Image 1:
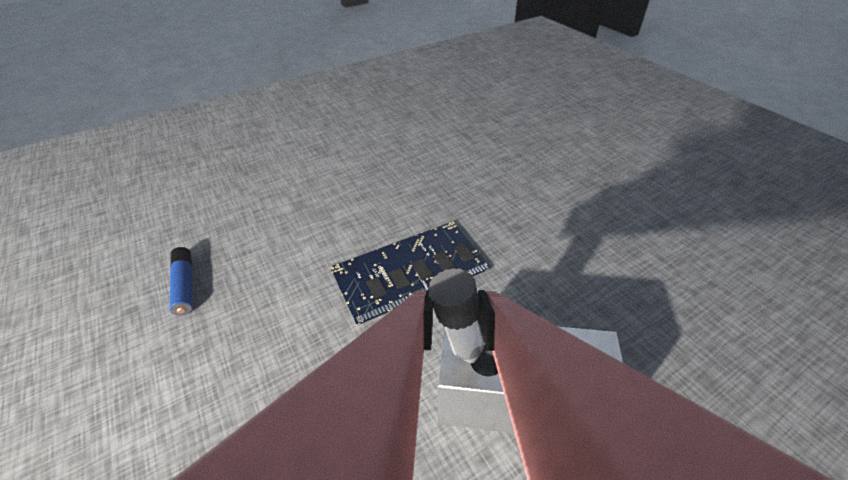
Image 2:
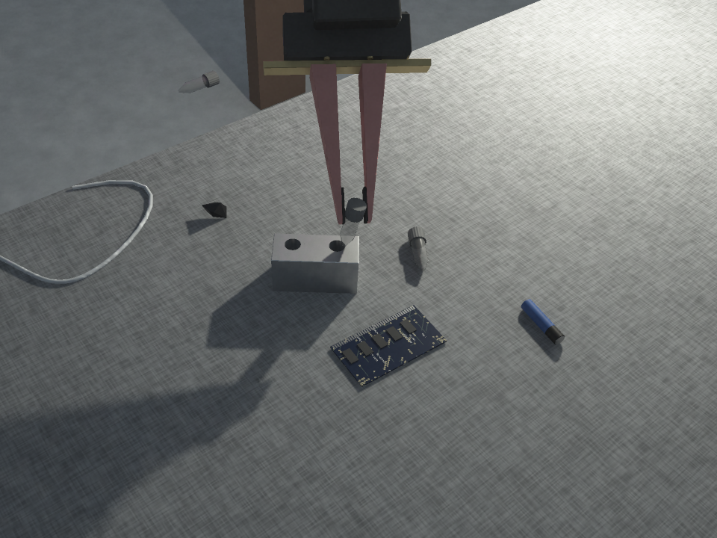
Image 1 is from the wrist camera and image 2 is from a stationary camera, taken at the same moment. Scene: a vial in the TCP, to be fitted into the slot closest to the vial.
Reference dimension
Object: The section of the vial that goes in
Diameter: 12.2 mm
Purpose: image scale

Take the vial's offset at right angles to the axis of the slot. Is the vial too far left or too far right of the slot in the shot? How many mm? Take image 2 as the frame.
Right, 5.8 mm

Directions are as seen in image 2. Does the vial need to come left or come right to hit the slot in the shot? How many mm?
Left, 5.8 mm

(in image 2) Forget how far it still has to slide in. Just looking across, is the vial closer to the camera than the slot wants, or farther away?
farther away

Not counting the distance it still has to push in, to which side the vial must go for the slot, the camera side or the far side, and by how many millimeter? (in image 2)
To the camera side, 0.7 mm.

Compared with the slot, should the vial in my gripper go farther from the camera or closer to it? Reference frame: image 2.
It should go closer to the camera.

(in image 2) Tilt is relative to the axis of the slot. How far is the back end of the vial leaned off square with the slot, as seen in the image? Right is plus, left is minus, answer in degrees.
11°

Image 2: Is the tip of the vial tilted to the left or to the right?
The tip is tilted to the left.

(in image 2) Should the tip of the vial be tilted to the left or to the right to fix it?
The tip should be tilted to the right.
